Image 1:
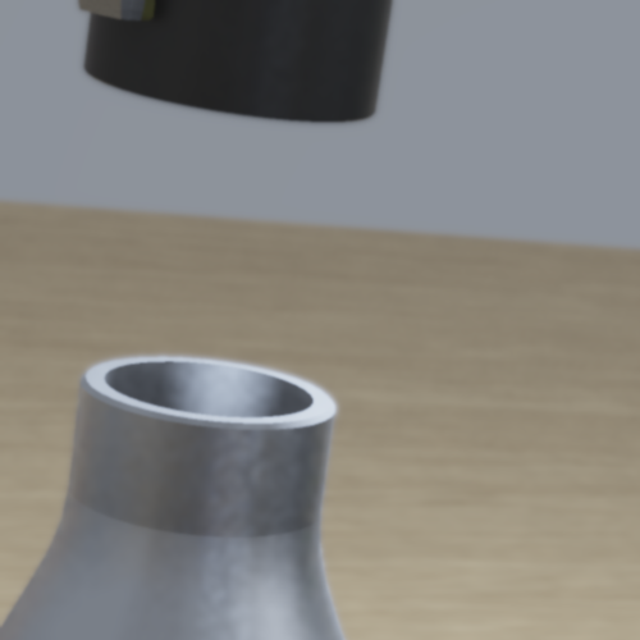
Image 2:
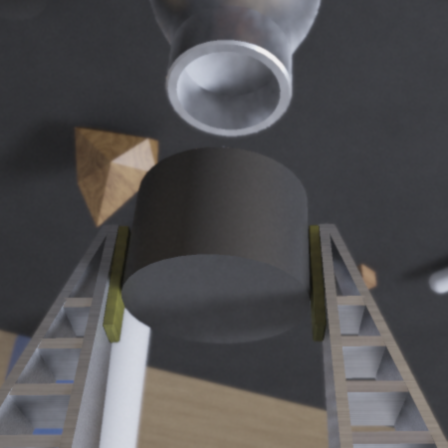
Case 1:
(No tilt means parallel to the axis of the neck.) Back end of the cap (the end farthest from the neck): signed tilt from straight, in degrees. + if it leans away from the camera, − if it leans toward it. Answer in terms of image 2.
1.8°
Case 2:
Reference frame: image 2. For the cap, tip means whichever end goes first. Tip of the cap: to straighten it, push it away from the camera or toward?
Away
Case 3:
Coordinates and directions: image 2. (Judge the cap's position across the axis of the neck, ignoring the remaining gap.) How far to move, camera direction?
3.0 mm away from the camera.
